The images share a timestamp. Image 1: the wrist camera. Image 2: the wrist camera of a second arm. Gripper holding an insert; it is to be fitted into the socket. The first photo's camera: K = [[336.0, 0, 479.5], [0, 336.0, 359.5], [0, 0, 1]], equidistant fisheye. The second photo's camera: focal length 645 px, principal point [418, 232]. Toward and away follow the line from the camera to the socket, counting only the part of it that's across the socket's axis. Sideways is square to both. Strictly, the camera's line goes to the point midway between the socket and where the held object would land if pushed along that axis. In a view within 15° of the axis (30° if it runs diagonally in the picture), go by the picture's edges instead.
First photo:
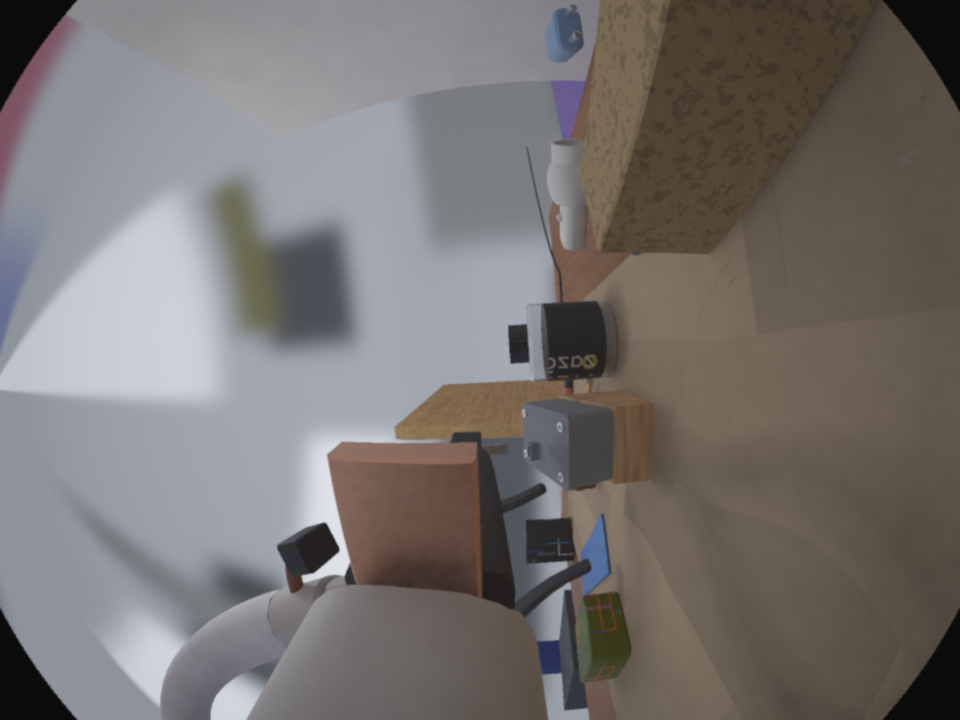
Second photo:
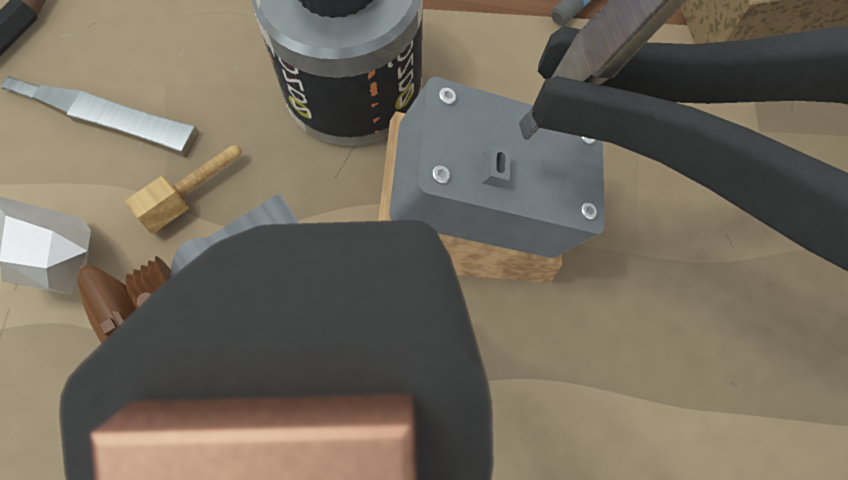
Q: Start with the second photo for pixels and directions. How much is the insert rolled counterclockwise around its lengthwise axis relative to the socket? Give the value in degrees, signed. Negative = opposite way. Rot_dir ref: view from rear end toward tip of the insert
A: 18

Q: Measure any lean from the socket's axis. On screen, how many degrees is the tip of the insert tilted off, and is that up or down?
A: 3°, down

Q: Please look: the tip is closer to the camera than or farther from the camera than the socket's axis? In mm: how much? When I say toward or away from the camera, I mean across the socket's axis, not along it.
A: 2.7 mm farther

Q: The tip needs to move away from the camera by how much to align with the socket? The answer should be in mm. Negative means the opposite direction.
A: -2.7

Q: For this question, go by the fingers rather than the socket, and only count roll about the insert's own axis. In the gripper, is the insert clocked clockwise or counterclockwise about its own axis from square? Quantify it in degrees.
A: 24 degrees counterclockwise

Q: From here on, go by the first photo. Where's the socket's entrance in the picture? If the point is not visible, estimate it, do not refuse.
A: [528, 451]

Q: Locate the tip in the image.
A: [507, 448]

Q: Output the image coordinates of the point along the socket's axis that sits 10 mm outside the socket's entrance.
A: [510, 454]

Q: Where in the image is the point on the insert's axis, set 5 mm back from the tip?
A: [497, 449]

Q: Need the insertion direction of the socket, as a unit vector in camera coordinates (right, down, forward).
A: [0.97, -0.06, 0.24]

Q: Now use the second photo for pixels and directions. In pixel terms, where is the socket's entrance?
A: [500, 162]

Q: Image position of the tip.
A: [523, 130]

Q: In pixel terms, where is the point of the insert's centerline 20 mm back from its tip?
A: [568, 83]

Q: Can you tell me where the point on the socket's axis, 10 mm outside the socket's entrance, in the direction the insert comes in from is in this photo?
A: [520, 145]

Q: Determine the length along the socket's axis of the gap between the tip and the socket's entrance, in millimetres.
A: 11.3

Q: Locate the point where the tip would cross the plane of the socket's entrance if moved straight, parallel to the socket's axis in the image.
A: [501, 150]

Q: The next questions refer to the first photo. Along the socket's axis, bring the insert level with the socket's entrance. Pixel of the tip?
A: [528, 445]

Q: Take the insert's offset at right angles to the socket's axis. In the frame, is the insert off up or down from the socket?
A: up

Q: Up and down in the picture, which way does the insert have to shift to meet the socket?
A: Down
